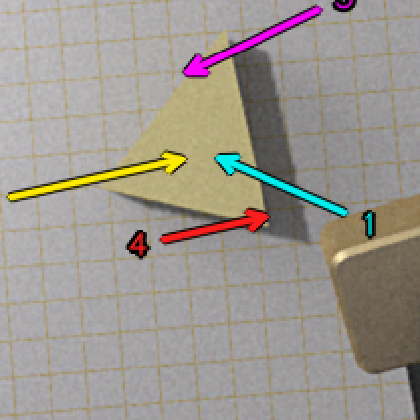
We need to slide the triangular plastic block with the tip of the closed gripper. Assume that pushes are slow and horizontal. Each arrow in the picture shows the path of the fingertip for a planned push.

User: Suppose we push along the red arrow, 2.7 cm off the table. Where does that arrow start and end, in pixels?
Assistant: From [164, 239] to [265, 216]

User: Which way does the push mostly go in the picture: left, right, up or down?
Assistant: right

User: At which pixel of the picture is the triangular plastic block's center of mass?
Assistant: [199, 149]

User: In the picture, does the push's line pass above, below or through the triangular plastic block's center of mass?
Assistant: Below it

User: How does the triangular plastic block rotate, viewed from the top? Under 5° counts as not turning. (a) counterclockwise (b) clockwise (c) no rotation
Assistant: a
